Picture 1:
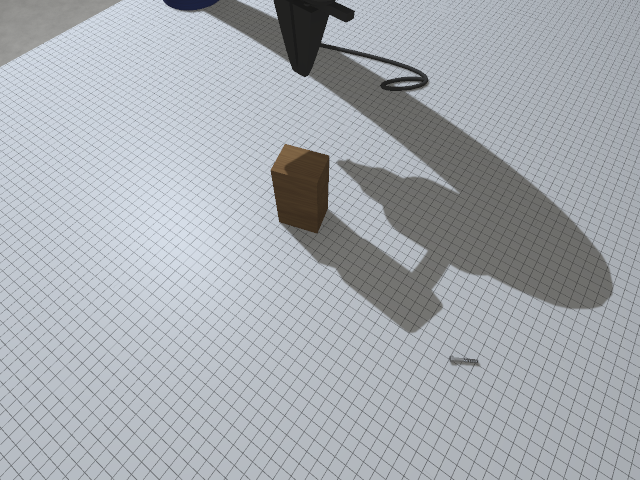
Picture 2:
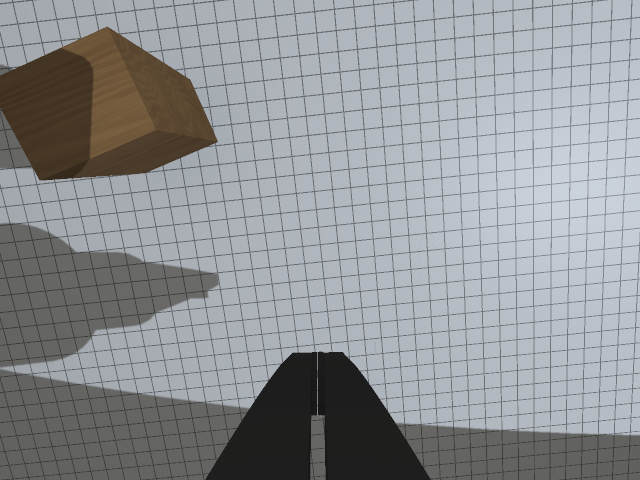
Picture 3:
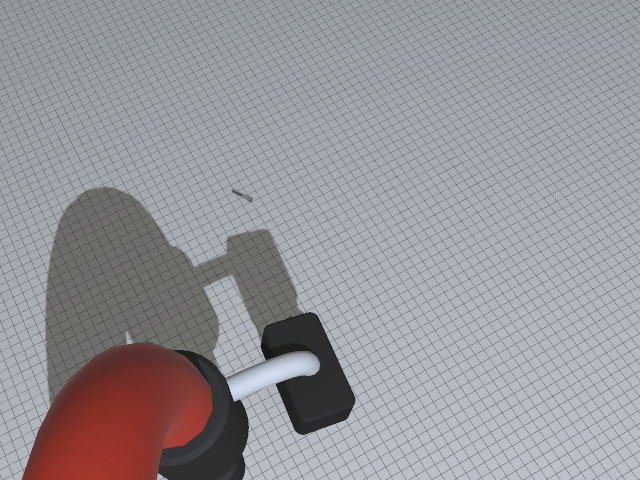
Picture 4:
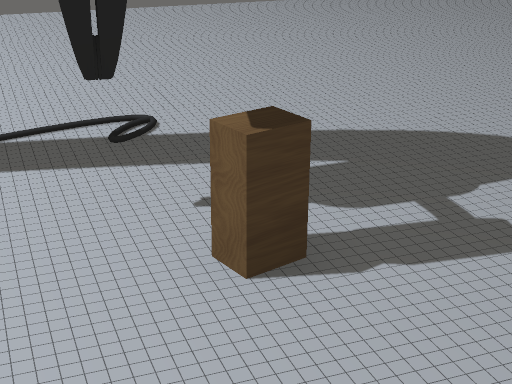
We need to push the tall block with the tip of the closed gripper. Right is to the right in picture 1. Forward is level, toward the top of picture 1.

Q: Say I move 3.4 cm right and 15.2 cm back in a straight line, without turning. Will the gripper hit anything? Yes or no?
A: No
